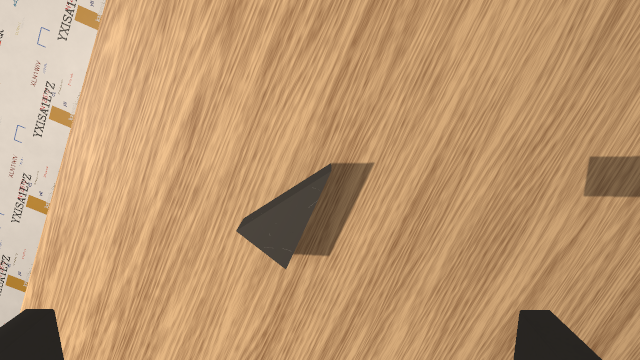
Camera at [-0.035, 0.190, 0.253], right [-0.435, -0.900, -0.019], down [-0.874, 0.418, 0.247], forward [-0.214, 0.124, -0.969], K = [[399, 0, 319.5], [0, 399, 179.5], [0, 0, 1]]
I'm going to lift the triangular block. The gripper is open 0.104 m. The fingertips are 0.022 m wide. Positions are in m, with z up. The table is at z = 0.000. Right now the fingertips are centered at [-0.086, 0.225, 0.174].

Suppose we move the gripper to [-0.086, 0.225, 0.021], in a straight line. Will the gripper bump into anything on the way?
No.

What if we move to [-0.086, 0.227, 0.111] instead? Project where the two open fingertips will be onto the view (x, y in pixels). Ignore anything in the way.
[162, 244] and [433, 244]

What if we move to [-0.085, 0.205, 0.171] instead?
[138, 306] and [587, 307]

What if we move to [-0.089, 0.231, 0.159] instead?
[88, 330] and [470, 332]

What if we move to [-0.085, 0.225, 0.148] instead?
[117, 287] and [471, 287]
